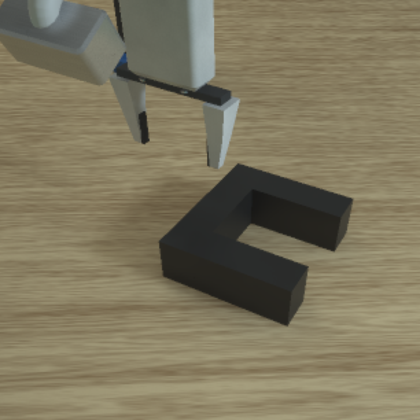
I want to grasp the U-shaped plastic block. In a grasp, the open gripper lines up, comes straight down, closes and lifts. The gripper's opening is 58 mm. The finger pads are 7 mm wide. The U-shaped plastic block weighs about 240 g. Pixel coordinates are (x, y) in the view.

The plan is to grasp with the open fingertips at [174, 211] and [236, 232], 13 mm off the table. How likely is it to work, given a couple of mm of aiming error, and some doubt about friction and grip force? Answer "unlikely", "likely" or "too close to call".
likely
